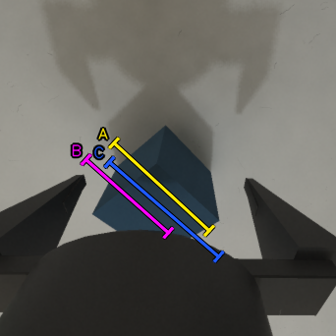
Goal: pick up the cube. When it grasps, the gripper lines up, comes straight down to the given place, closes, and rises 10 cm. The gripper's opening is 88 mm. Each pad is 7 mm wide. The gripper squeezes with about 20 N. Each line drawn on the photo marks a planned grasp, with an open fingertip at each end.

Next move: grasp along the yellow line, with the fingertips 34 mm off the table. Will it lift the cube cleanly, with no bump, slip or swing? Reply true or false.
true
